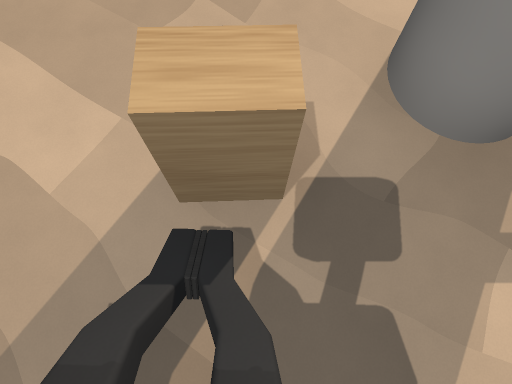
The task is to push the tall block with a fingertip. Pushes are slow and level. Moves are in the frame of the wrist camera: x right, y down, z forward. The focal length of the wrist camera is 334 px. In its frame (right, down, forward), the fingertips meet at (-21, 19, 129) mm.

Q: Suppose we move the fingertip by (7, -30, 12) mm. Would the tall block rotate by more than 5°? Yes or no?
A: No
